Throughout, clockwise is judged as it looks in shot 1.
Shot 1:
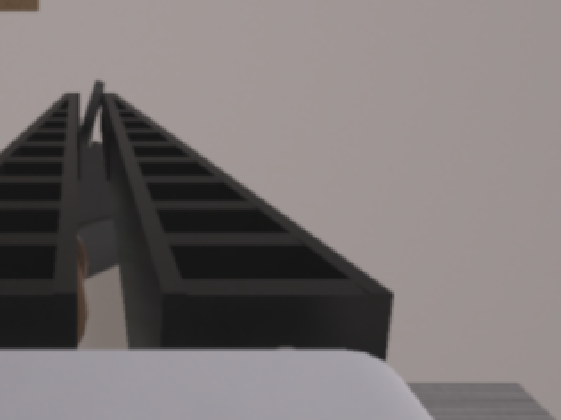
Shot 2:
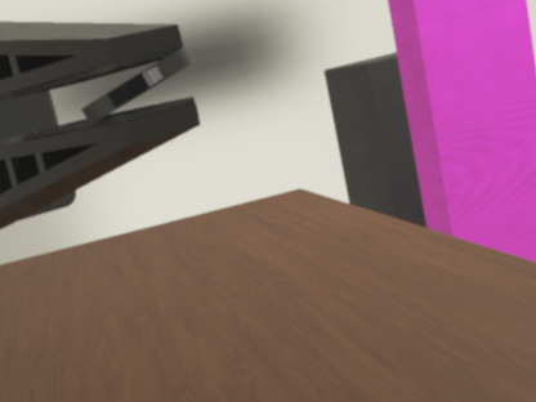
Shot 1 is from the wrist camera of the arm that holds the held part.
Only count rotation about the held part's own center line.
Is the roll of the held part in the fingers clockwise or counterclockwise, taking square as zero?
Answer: Clockwise
